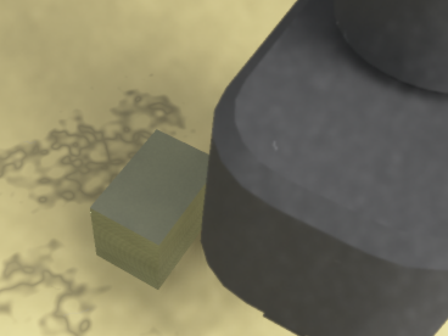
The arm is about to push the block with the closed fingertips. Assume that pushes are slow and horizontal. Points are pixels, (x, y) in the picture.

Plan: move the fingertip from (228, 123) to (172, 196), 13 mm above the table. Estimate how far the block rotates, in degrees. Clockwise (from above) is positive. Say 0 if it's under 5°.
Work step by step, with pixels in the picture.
In the picture, it goes mostly down.
The center of mass is at (157, 209).
The push's line passes through the center of mass.
Pushing down, through the center of mass, slides it with almost no turn.
Answer: 0
